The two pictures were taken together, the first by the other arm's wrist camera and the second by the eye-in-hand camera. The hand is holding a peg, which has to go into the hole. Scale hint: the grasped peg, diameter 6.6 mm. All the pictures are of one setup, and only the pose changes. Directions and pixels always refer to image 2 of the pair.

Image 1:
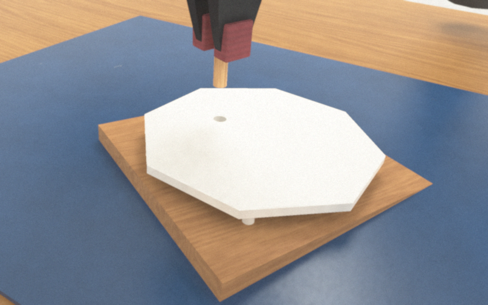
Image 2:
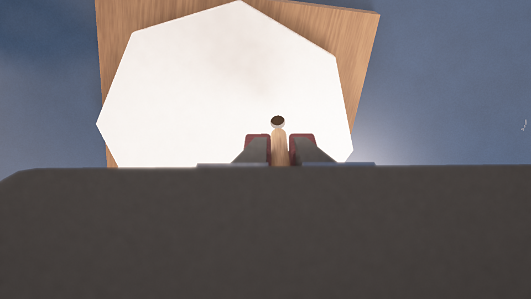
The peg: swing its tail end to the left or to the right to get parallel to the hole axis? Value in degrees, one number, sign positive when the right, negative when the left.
+1
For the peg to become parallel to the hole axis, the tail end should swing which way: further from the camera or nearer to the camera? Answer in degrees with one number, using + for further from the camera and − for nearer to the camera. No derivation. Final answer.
+3

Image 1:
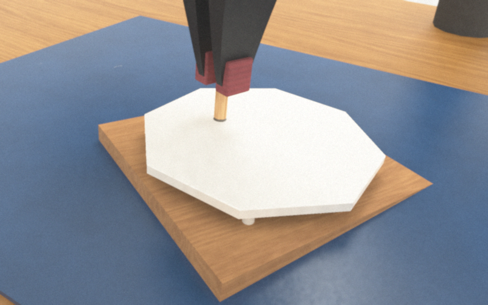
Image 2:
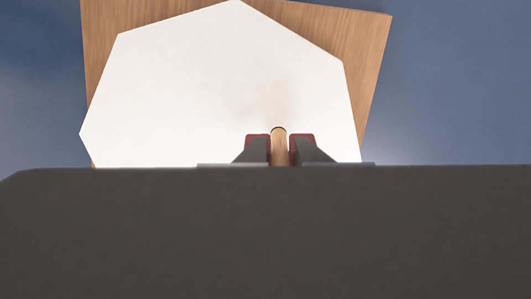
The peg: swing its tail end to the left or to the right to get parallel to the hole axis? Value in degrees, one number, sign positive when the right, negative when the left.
0
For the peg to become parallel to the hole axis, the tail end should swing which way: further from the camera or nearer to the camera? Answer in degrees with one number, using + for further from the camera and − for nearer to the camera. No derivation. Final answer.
0

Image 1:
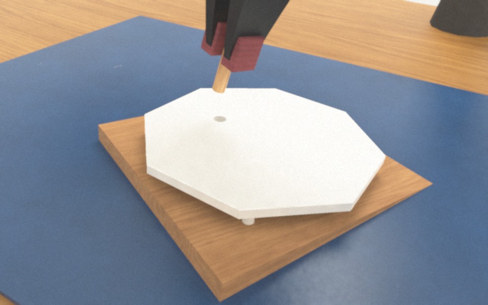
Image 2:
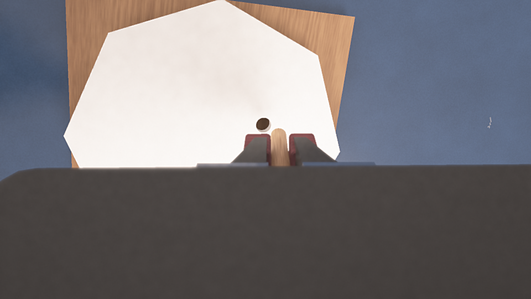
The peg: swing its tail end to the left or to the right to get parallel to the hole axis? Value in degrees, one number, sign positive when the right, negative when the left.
+10
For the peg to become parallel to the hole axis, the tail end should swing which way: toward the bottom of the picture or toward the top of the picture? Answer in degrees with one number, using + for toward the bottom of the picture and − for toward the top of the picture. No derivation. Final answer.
-6

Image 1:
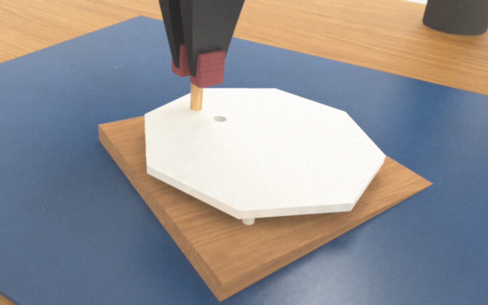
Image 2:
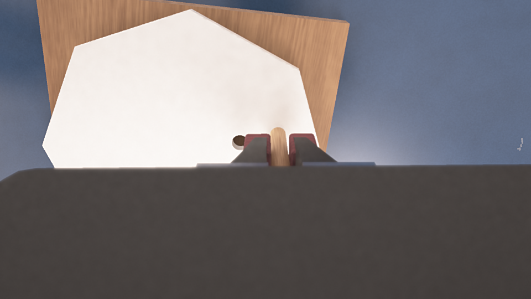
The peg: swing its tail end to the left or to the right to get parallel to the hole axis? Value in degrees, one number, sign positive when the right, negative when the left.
-1
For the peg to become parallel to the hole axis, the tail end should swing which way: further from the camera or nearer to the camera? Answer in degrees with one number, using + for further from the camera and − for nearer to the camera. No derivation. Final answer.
-1

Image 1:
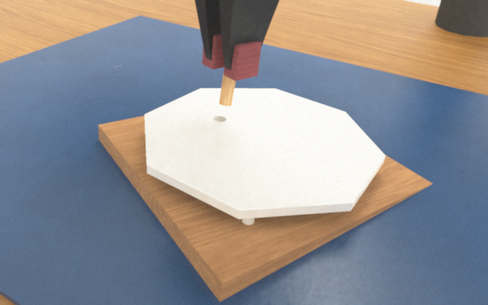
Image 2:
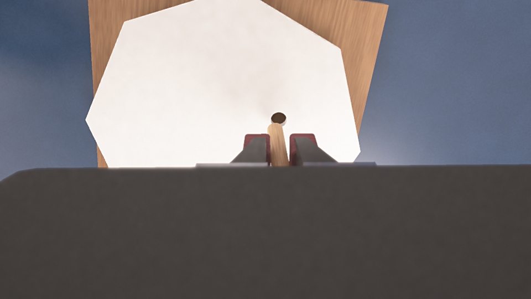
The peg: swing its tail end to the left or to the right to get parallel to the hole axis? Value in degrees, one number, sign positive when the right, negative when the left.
-3
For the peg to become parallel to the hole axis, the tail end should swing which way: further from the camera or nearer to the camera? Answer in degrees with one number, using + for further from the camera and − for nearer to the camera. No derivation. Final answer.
-9
